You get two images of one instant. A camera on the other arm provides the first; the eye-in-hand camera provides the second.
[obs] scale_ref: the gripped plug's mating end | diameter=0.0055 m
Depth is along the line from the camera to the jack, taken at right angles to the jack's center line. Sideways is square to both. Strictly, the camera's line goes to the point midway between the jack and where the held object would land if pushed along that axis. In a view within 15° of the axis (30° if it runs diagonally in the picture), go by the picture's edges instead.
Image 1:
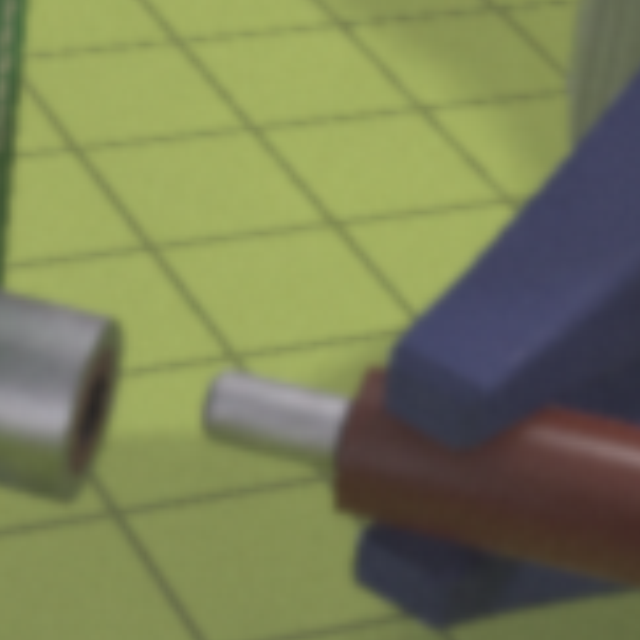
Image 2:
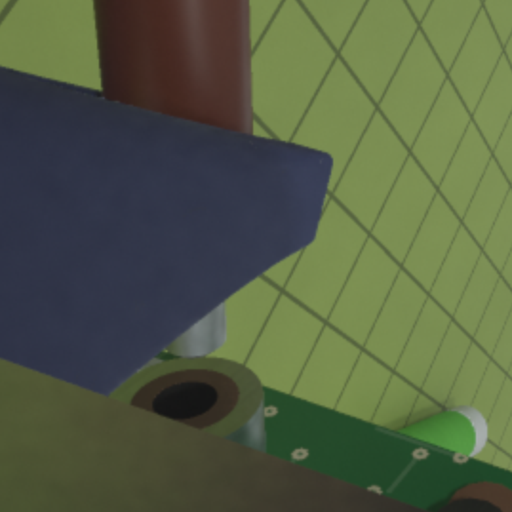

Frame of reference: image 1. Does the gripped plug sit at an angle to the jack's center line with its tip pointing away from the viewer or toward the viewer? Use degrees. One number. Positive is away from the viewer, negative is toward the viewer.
0

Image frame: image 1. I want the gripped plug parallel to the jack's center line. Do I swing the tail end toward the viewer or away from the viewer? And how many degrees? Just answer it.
0°

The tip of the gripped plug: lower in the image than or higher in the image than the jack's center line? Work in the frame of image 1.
higher

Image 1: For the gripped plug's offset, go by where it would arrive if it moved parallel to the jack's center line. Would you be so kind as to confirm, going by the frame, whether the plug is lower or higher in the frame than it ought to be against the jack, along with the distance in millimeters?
Higher, 2.8 mm

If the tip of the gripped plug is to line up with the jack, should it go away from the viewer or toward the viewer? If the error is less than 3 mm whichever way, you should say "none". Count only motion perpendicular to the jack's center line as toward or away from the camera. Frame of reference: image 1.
none

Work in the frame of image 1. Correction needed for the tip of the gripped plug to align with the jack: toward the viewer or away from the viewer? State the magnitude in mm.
away, 0.7 mm
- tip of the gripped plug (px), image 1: [208, 402]
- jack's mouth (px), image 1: [91, 411]
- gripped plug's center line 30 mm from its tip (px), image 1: [612, 501]
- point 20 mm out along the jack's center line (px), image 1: [354, 479]
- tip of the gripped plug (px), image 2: [195, 345]
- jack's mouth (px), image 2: [185, 400]
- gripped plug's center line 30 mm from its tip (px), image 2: [176, 47]
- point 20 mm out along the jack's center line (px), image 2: [170, 226]
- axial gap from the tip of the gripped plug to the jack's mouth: 8.3 mm
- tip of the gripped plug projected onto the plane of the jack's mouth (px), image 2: [200, 414]
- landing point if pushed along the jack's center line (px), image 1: [99, 374]

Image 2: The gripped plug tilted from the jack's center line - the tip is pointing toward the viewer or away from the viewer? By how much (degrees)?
away, 1°
